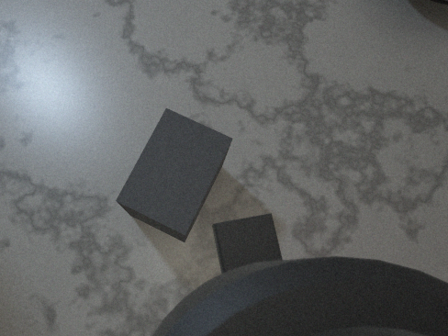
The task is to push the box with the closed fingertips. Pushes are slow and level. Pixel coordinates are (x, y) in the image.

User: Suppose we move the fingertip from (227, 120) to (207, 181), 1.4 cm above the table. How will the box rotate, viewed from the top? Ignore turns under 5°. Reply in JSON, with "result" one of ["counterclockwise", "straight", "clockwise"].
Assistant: {"result": "clockwise"}
